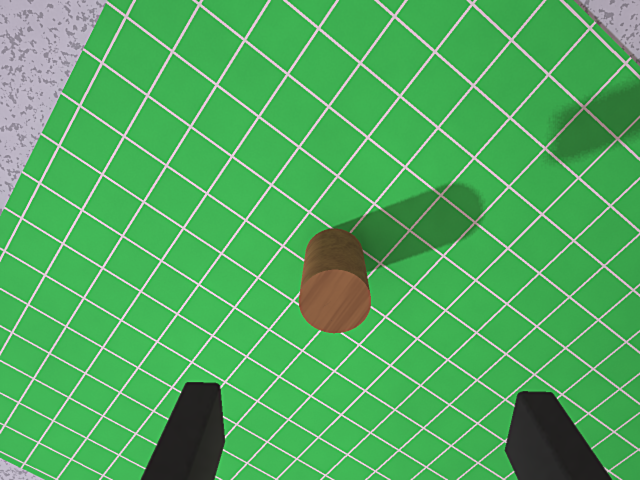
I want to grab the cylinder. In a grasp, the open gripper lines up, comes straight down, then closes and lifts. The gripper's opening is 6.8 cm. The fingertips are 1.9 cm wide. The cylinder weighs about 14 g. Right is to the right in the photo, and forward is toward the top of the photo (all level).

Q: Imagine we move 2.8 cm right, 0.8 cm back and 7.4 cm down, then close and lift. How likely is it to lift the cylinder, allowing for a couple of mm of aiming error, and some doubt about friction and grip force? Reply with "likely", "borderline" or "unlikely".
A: unlikely
